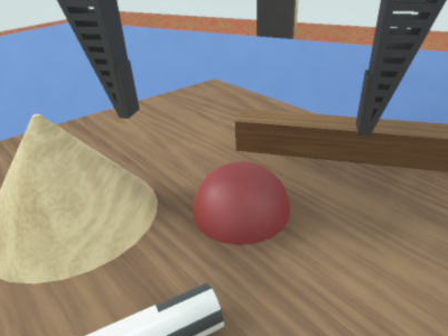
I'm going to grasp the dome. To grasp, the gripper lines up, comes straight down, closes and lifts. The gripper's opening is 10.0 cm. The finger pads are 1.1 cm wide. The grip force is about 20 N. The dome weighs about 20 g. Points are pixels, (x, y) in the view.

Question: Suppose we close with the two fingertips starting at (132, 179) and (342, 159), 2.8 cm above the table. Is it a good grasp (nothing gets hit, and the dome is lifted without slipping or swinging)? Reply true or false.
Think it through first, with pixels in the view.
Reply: Way in: clear.
Between the pads: nothing. They close 0.2 cm short of it.
Answer: false
